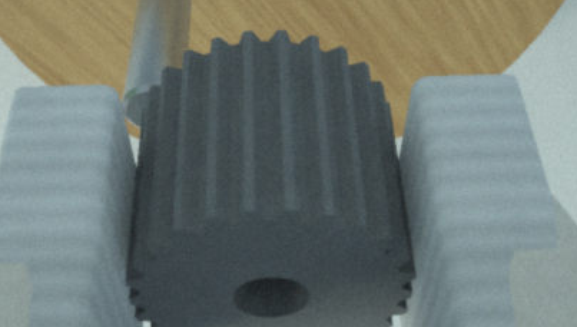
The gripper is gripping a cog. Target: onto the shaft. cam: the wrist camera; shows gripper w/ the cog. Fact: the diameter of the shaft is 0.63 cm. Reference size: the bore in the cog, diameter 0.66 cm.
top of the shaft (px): (152, 111)
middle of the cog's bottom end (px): (266, 128)
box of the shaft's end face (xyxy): [126, 91, 178, 131]
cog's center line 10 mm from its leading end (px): (268, 209)
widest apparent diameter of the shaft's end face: 53 px
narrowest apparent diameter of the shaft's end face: 39 px
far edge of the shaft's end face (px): (153, 131)
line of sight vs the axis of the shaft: 42°
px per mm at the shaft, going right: 10.0
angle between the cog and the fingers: 0°
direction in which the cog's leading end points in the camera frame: [-0.02, -0.82, 0.57]
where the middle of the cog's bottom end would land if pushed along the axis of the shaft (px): (266, 109)

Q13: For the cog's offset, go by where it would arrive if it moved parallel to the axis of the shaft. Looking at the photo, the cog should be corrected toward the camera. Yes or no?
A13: No

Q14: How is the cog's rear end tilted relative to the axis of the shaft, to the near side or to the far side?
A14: far side

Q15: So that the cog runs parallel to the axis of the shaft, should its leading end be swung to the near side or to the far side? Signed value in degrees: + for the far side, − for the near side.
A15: +4
